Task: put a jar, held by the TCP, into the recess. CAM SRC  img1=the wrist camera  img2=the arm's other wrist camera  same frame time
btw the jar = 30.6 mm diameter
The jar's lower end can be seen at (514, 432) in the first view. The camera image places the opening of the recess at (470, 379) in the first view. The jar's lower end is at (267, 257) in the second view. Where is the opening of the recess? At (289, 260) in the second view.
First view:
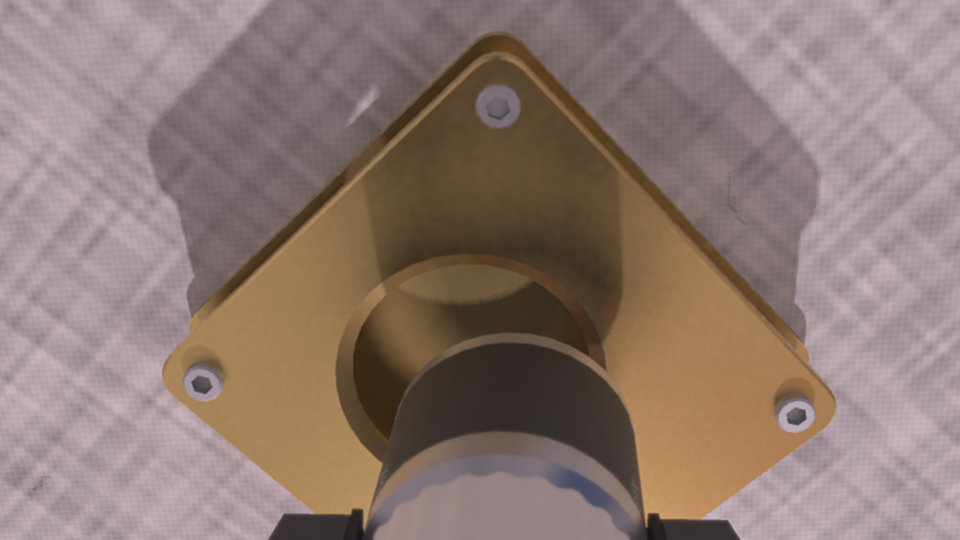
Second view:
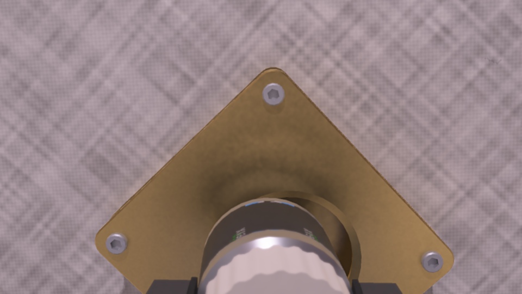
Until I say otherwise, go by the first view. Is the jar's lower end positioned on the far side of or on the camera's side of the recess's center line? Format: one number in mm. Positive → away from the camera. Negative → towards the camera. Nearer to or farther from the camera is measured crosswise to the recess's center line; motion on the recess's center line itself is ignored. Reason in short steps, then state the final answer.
The first view: leading end at (514, 432), recess at (470, 379)
The second view: leading end at (267, 257), recess at (289, 260)
Let g be the gap along the axis, d the offset away from the first view's camera, and s the offset to the right in the first view
s ≈ 5.8 mm
In the first view it looks 6.5 mm out along the axis: 0.48 g + 0.88 d - 0.04 s = 6.5
In the second view it looks -1.3 mm out along the axis: 0.37 g - 0.93 d - 0.1 s = -1.3
Solving: g = 7.3 mm, d = 3.7 mm
Answer: 3.7
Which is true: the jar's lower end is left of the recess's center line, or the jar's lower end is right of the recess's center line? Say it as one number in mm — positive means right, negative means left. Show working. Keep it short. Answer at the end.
Leading end at (514, 432), recess at (470, 379)
Gap along the axis ≈ 7.4 mm
Pushed straight in, it lands at (513, 403)
Its miss has a component of 42.8 px right
Scale that way ≈ 7.4 px/mm
Offset = 42.8 / 7.4 = 5.8 mm
Answer: 5.8
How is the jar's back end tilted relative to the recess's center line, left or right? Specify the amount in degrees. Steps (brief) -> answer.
Leading end at (514, 432)
20 mm back along its center line: (507, 526)
If it were straight, that would be at (517, 526)
The difference has a component of 10.0 px left
At about 8.94 px/mm, that's 10.0 / 8.94 = 1.1 mm
Its back end leans asin(1.1 / 20) = 3° that way, so its leading end points right
Answer: 3° left
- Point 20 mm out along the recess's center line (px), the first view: (467, 461)
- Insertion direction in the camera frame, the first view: [0.01, -0.39, 0.92]
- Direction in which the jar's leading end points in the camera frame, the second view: [-0.04, -0.18, 0.98]
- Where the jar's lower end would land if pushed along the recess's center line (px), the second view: (267, 246)
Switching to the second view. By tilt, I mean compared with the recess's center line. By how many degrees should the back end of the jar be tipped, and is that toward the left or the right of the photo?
3°, toward the left.
